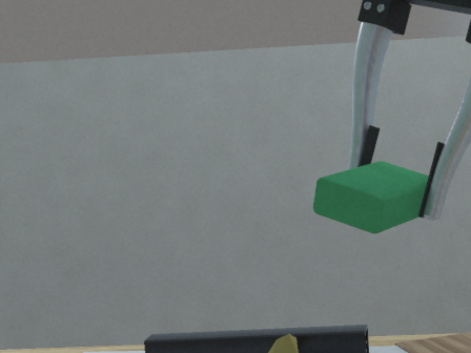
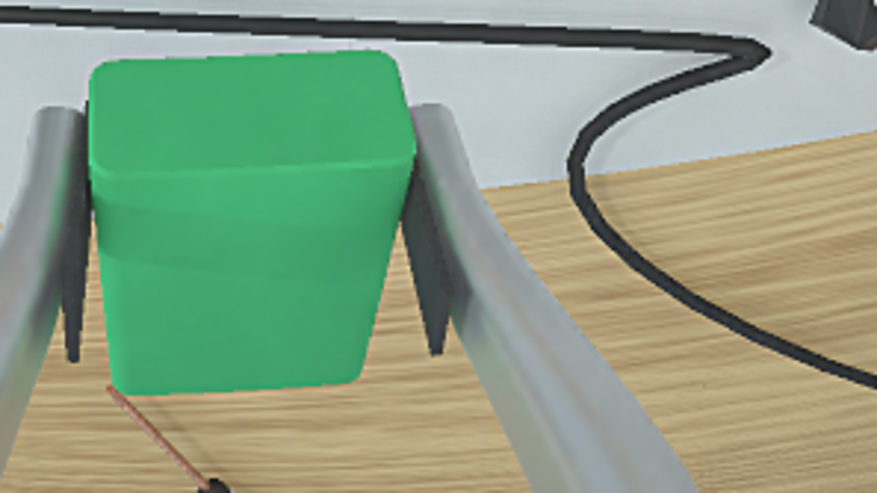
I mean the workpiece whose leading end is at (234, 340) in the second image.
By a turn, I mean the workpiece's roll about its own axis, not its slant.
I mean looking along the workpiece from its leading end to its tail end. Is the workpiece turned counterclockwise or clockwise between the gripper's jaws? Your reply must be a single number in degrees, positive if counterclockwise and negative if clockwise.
-2.7

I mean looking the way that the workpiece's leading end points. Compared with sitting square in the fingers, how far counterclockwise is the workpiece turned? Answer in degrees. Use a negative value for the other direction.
+2.7
